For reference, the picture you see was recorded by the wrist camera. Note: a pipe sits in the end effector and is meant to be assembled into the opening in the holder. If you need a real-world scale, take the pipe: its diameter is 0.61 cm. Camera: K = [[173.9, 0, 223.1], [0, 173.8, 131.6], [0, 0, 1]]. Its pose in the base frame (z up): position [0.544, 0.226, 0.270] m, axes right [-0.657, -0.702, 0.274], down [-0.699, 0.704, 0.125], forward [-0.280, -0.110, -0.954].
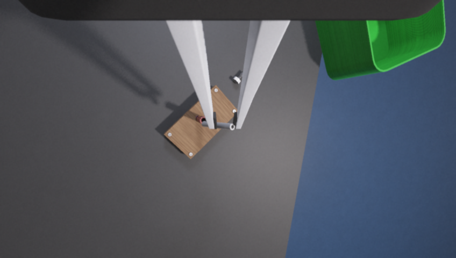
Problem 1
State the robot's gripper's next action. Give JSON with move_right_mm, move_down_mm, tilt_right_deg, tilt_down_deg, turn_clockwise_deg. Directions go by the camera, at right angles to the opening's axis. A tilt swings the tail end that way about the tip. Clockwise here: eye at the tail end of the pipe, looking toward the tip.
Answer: {"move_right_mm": 3.1, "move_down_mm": -2.7, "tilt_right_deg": -25, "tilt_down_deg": 0, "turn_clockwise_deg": 0}
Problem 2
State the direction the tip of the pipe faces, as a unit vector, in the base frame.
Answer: [0.29, 0.31, -0.91]
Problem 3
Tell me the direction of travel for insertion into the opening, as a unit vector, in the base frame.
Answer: [0.00, 0.00, -1.00]
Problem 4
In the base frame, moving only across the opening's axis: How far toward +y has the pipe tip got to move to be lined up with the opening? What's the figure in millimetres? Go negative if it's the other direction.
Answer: -4.1
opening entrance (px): [203, 120]
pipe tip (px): [203, 124]
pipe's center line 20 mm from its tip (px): [215, 125]
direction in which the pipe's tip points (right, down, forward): [-0.66, -0.09, 0.75]
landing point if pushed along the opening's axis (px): [201, 122]
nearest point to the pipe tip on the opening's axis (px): [206, 121]
